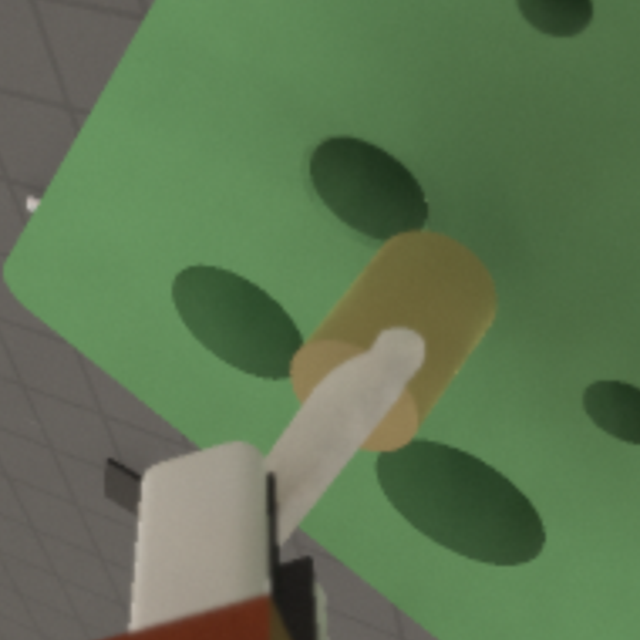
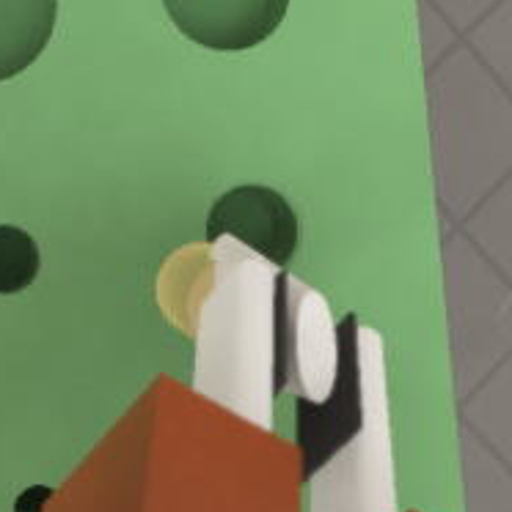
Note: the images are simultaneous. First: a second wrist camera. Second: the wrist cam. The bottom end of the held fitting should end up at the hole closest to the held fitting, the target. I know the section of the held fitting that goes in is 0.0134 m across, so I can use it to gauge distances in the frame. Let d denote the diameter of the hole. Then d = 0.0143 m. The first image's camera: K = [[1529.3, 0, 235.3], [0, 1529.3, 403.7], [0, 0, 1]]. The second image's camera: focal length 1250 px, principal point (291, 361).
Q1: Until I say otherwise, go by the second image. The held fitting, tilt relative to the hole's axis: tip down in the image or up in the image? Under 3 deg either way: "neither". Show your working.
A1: Tip at (200, 287)
30 mm back along its center line: (265, 321)
If it were straight, that would be at (249, 293)
The difference has a component of 27.3 px down in the image
At about 8.24 px/mm, that's 27.3 / 8.24 = 3.3 mm
Its tail end leans asin(3.3 / 30) = 6° that way, so its tip points up in the image
So: up

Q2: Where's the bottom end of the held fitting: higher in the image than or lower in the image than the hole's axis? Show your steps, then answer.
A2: Tip at (200, 287), hole at (253, 231)
Gap along the axis ≈ 8.1 mm
Pushed straight in, it lands at (190, 286)
Its miss has a component of 54.8 px down in the image
Scale that way ≈ 6.64 px/mm
Offset = 54.8 / 6.64 = 8.3 mm
So: lower

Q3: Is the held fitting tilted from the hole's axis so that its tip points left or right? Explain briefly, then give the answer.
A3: Tip at (200, 287)
30 mm back along its center line: (265, 321)
If it were straight, that would be at (249, 293)
The difference has a component of 16.0 px right
At about 8.04 px/mm, that's 16.0 / 8.04 = 2.0 mm
Its tail end leans asin(2.0 / 30) = 4° that way, so its tip points left
So: left
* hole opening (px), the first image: (364, 195)
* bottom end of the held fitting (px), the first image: (437, 283)
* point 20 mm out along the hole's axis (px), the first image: (268, 323)
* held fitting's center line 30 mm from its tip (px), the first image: (291, 479)
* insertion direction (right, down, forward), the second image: [-0.27, -0.08, 0.96]
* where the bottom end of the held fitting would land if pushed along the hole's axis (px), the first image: (473, 230)
